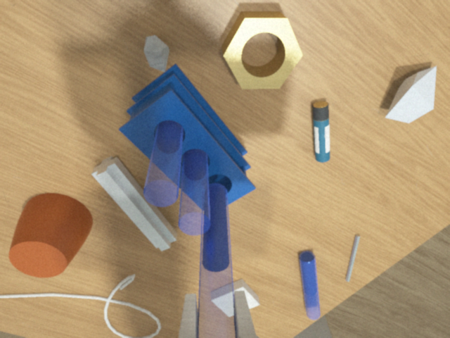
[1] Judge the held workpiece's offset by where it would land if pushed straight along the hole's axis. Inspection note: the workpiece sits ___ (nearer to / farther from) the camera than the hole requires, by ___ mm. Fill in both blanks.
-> Nearer to, 3.1 mm

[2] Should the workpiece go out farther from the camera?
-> Yes

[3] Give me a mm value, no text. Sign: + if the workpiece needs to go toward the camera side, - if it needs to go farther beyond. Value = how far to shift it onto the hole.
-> -3.1

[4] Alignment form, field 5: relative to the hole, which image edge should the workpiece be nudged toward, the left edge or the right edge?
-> Right edge

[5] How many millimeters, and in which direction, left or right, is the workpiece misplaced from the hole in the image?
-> 2.2 mm, left

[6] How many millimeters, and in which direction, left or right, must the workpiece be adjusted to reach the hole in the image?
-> 2.2 mm, right

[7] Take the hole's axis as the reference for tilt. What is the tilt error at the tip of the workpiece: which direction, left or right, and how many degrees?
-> Right, 1.8°

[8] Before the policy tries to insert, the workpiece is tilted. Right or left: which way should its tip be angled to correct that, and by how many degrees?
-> Left, 1.8 degrees

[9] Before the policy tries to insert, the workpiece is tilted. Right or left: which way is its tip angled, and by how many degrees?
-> Right, 1.8 degrees
